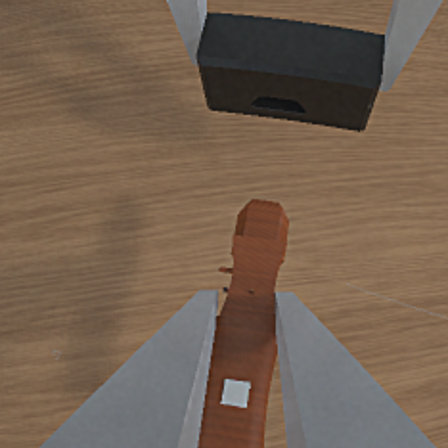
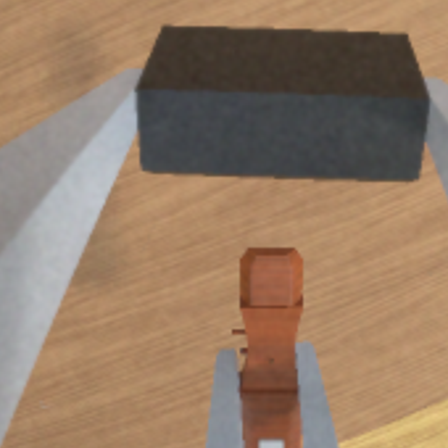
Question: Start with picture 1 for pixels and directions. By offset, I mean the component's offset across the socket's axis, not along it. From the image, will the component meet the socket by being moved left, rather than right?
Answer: Yes
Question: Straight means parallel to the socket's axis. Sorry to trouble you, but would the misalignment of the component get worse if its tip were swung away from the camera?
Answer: Yes
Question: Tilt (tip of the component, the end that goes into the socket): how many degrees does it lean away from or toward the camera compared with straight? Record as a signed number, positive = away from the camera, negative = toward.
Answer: 12°
